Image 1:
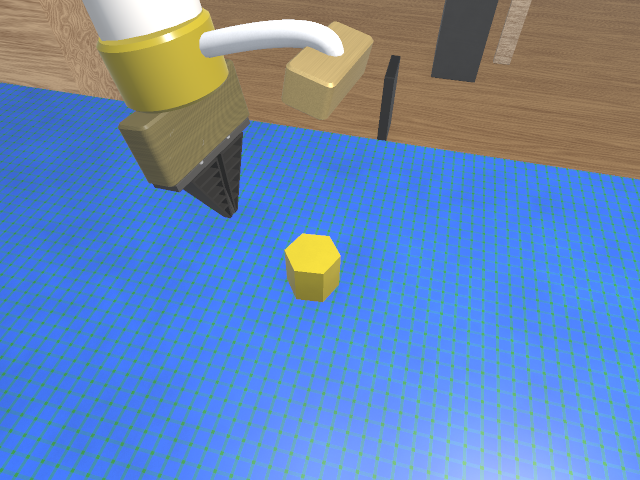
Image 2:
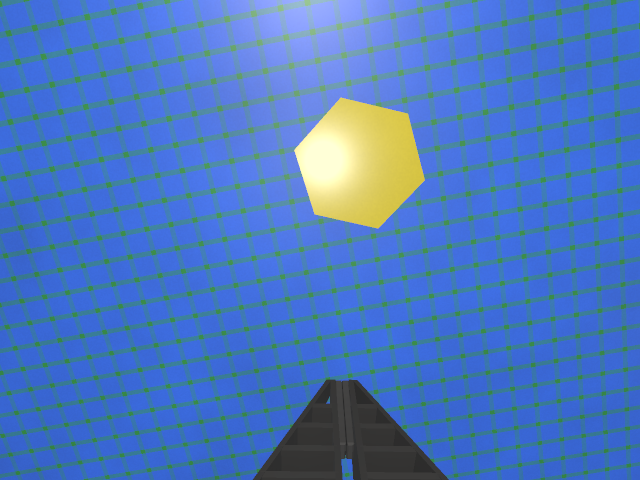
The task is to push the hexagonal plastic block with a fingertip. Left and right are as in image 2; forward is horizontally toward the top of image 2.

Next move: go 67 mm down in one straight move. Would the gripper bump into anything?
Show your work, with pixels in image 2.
Path of the gripper's tip: (341, 386) to (333, 314)
Height above the table: 45 mm to -23 mm
After 45 mm, a finger hits the table at (327, 339).
Answer: Yes
